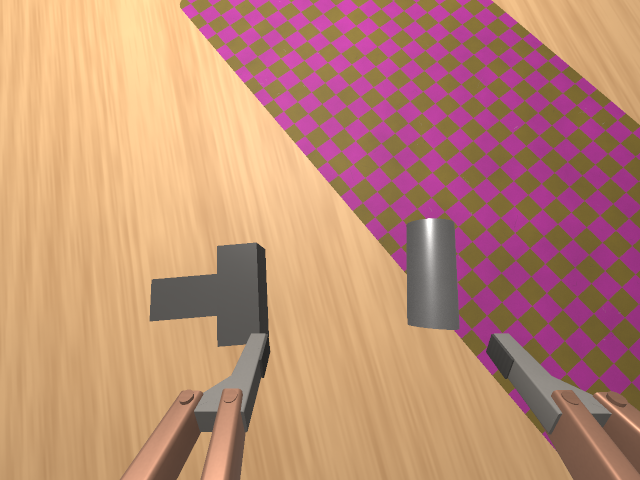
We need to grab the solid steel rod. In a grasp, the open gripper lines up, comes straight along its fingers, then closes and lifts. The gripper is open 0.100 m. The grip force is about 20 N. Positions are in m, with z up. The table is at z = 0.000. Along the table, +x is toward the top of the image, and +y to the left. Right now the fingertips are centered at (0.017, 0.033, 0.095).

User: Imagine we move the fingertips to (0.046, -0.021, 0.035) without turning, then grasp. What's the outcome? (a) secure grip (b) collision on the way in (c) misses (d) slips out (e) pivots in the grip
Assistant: d

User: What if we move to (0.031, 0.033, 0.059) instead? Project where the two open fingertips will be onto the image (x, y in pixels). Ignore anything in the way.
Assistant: (282, 307) and (448, 307)

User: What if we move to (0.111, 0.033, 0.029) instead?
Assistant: (291, 199) and (421, 198)

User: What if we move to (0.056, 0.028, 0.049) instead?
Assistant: (293, 267) and (446, 266)

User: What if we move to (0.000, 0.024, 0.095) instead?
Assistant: (286, 384) and (513, 385)

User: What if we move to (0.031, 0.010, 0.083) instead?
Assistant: (319, 310) and (516, 310)

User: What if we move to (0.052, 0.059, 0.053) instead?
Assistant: (245, 274) and (400, 273)

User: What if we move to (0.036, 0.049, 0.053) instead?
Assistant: (258, 300) and (418, 299)

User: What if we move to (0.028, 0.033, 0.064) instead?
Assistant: (280, 314) and (454, 314)
